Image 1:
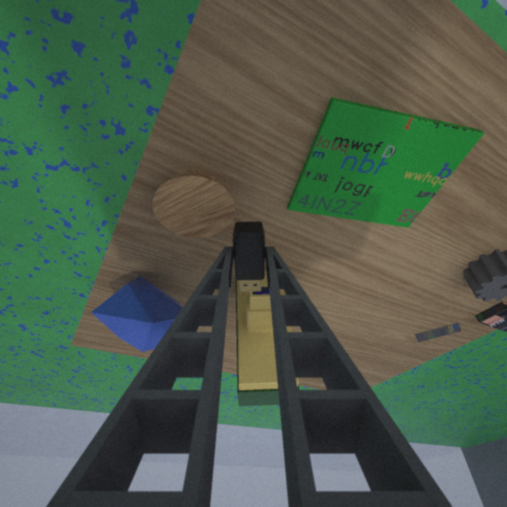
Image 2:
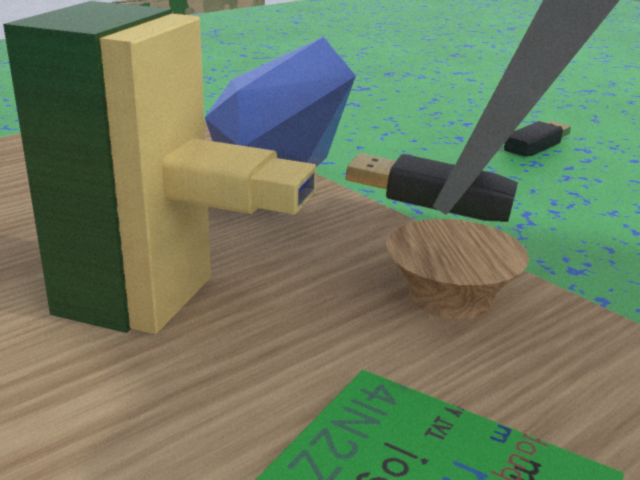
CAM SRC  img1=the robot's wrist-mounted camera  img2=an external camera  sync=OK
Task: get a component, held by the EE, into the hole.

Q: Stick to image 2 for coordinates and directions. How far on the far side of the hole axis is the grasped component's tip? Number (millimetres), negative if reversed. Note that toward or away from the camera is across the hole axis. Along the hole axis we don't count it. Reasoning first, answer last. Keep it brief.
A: Image 2: tip at (351, 166), hole at (306, 189)
Image 1: tip at (250, 288), hole at (263, 290)
Let g be the gap along the axis, d the offset away from image 2's camera, and s the offset downward in image 2
s ≈ -8.2 mm
In image 2 it looks 11.6 mm out along the axis: 0.95 g + 0.31 d + 0.01 s = 11.6
In image 1 it looks -7.2 mm across the axis (right is positive): -0.95 d + 0.3 s = -7.2
Solving: g = 10.7 mm, d = 5.0 mm
Answer: +5.0
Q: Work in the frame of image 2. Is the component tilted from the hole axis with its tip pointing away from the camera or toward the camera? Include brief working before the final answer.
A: If it were straight, the component would be seen about 75° from end-on
It's seen about 77° from end-on
Its rear end leans 77 - 75 = 2° away from the camera, so its tip points toward the camera
Answer: toward
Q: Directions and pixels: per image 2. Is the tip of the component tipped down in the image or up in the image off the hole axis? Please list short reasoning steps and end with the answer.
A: Tip at (351, 166)
30 mm back along its center line: (458, 189)
If it were straight, that would be at (459, 182)
The difference has a component of 7.0 px down in the image
At about 3.74 px/mm, that's 7.0 / 3.74 = 1.9 mm
Its rear end leans asin(1.9 / 30) = 4° that way, so its tip points up in the image
Answer: up
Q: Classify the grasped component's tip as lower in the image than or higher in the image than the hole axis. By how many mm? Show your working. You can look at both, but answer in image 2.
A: Tip at (351, 166), hole at (306, 189)
Gap along the axis ≈ 10.6 mm
Pushed straight in, it lands at (316, 160)
Its miss has a component of 29.5 px up in the image
Scale that way ≈ 3.58 px/mm
Offset = 29.5 / 3.58 = 8.2 mm
Answer: higher, 8.2 mm
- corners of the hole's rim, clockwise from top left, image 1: (252, 287), (273, 286), (274, 293), (252, 294)
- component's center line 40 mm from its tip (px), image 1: (248, 234)
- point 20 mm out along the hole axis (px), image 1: (264, 269)
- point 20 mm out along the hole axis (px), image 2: (375, 200)
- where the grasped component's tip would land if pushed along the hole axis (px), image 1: (250, 299)
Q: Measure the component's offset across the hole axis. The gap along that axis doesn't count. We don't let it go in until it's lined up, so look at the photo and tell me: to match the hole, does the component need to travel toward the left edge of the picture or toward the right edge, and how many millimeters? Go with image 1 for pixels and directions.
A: Toward the right edge, 7.4 mm
